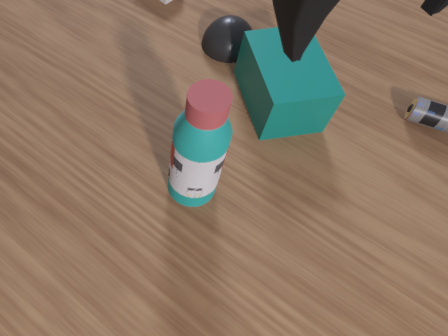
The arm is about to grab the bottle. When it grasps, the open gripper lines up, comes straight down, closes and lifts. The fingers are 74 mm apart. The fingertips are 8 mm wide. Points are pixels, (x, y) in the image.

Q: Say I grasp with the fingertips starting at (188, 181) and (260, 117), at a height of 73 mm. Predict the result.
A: It slips out as the fingers close.
